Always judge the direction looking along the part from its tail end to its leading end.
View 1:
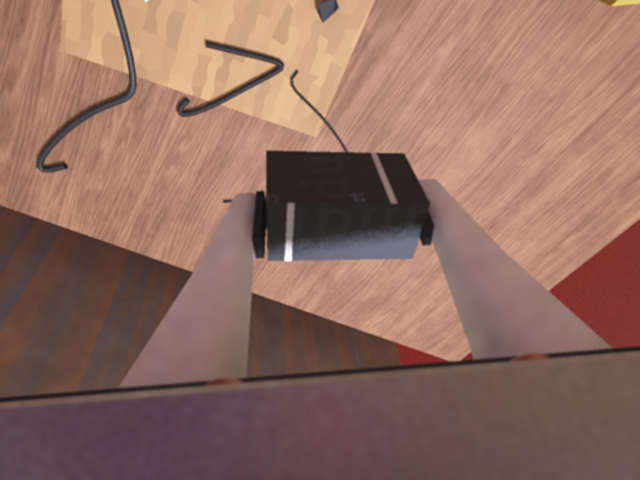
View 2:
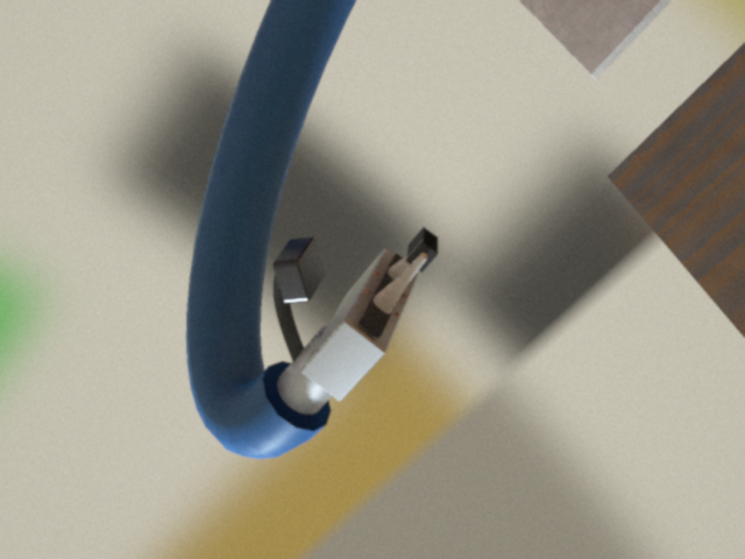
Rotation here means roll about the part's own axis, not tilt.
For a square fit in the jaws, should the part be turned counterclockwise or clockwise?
Counterclockwise

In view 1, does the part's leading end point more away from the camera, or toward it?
Away

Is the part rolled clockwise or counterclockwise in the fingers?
Clockwise
